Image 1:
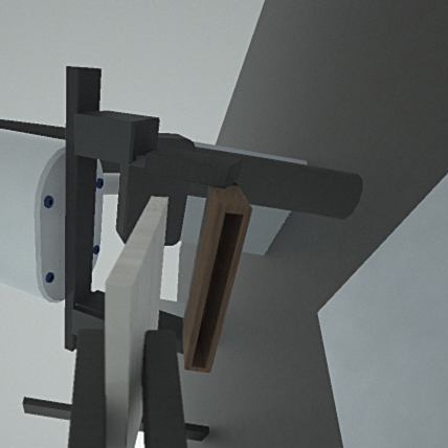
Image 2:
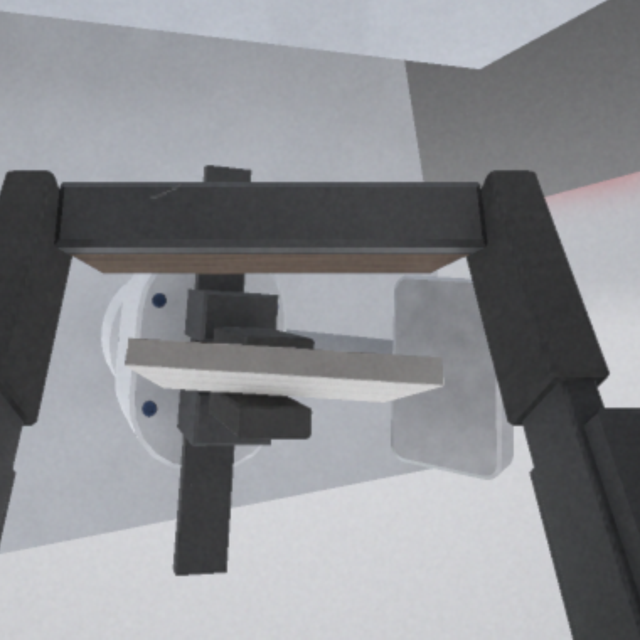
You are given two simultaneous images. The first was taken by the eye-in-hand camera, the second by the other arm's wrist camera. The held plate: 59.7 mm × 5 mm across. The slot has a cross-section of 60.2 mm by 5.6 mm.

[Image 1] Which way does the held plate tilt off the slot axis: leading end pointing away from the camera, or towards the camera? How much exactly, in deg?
1° away
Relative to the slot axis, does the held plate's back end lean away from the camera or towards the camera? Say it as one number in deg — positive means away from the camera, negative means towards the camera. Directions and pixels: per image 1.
-1
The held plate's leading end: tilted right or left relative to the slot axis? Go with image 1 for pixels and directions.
right
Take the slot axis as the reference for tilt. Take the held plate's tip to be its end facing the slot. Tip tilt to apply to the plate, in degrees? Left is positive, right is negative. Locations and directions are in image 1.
+6°
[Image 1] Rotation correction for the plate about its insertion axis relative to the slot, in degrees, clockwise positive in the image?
+3
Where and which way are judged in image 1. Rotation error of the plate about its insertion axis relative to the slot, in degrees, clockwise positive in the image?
-3
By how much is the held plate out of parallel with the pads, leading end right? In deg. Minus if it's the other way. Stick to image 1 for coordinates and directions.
12
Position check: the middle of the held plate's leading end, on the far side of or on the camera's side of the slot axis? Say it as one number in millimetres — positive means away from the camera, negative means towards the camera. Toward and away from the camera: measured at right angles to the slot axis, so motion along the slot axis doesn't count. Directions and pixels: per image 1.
-8
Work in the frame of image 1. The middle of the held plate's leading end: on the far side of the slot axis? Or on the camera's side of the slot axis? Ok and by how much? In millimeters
8 mm to the camera's side
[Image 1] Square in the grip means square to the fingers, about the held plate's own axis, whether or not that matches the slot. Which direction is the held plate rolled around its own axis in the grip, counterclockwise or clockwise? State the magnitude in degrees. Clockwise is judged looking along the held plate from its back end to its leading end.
0°
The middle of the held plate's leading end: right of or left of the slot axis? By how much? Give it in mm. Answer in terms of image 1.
20 mm left
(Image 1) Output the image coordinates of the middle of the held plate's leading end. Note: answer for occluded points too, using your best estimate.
(153, 285)
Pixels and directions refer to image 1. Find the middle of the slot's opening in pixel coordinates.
(214, 299)
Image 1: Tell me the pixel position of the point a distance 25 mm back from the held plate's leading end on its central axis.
(141, 323)
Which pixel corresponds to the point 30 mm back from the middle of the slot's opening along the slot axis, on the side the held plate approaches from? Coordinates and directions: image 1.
(225, 351)
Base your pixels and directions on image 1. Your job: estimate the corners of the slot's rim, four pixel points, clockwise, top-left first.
(225, 212), (243, 214), (205, 368), (191, 366)
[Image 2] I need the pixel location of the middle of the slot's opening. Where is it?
(266, 247)
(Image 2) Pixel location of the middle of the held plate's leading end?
(283, 361)
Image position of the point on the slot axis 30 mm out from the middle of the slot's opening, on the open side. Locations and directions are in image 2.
(263, 267)
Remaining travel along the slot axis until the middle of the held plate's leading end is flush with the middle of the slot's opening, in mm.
1 mm
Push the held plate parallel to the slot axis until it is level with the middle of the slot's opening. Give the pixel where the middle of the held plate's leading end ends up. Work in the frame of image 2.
(283, 361)
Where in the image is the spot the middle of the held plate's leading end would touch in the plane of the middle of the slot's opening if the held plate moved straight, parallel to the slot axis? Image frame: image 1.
(153, 284)
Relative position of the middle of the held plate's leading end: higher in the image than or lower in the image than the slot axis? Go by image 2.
lower
